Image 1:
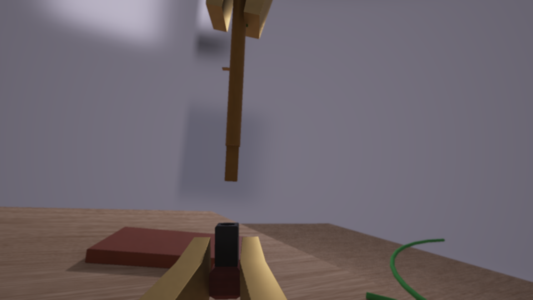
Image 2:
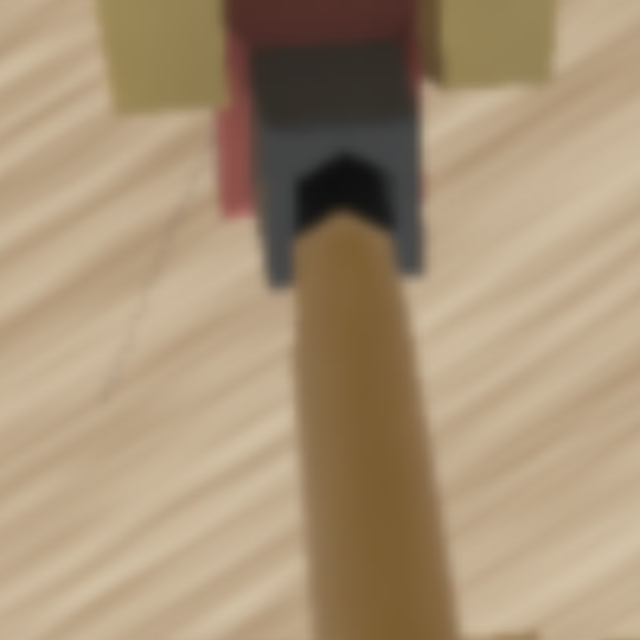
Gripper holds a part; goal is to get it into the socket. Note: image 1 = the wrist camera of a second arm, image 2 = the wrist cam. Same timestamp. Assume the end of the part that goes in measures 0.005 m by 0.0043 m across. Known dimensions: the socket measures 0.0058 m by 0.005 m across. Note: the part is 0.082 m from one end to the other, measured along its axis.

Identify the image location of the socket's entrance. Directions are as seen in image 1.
(227, 224)
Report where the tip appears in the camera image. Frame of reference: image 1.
(231, 181)
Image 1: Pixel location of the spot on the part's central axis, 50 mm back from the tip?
(238, 41)
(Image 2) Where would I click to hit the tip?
(342, 263)
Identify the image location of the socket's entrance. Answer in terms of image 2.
(345, 205)
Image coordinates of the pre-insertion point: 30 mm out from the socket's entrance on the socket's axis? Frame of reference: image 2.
(407, 450)
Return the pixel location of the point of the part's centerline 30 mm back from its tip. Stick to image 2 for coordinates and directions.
(375, 552)
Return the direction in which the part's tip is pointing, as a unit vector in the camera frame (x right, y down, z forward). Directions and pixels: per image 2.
[-0.21, -0.18, 0.96]
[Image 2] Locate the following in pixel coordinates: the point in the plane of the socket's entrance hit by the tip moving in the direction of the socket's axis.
(316, 155)
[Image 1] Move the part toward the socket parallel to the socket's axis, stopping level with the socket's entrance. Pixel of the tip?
(230, 225)
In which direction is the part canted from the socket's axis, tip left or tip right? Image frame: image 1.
Left
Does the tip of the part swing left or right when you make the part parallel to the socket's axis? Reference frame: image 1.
Right
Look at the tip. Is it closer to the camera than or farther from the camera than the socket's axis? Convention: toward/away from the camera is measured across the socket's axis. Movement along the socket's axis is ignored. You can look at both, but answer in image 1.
Closer
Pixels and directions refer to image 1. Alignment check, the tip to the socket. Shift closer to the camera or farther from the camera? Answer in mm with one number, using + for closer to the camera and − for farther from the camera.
-2.8
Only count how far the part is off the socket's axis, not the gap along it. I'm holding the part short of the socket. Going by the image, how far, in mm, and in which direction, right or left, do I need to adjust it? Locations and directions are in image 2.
0.8 mm, right
